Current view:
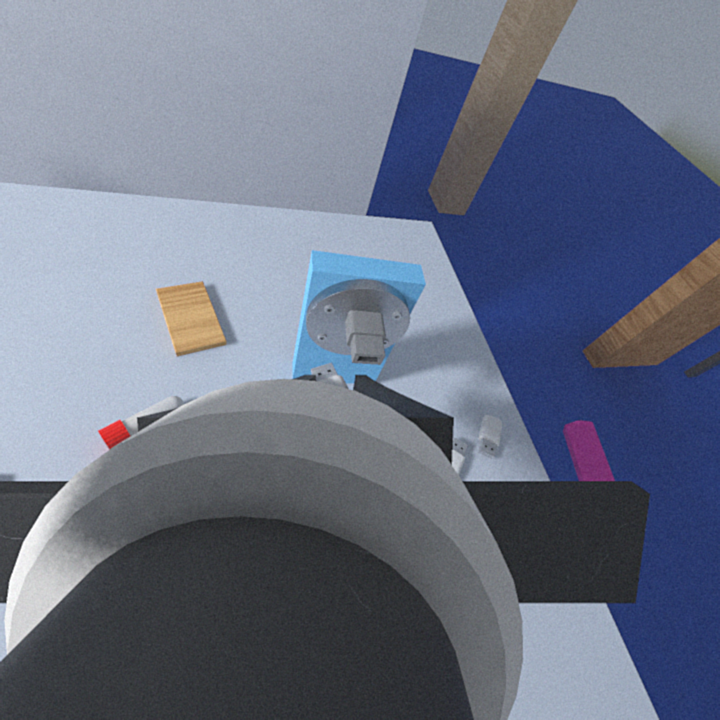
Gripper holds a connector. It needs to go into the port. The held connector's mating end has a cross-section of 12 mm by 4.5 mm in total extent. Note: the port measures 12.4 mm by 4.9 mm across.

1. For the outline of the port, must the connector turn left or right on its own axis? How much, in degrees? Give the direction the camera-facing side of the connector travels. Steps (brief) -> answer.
Across its leading end, its midline runs from [311, 371] to [332, 364]
Matched to the port, that would run from [311, 369] to [331, 366]
So it's rolled about 13° left
So: Right, 13°
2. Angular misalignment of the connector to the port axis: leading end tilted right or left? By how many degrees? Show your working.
Leading end at [321, 368]
10 mm back along its center line: [327, 380]
If it were straight, that would be at [322, 384]
The difference has a component of 5.7 px right
At about 1.9 px/mm, that's 5.7 / 1.9 = 3.0 mm
Its rear end leans asin(3.0 / 10) = 17° that way, so its leading end points left
So: Left, 17°
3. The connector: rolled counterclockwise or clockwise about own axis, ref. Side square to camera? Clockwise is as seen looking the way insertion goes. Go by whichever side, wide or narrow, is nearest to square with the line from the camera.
Clockwise
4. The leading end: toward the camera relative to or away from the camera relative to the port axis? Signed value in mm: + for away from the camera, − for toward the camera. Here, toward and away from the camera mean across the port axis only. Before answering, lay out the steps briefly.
Leading end at [321, 368], port at [368, 359]
Gap along the axis ≈ 5.5 mm
Pushed straight in, it lands at [321, 359]
Its miss has a component of 2.9 px toward the camera
Scale that way ≈ 1.0 px/mm
Offset = 2.9 / 1.0 = 2.9 mm
So: -2.9
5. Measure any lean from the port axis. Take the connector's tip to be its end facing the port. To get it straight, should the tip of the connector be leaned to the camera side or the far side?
Lean it 11° to the camera side.
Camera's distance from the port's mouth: 21.3 cm
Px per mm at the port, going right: 1.8
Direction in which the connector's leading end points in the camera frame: [-0.38, -0.65, 0.66]
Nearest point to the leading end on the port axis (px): [369, 367]
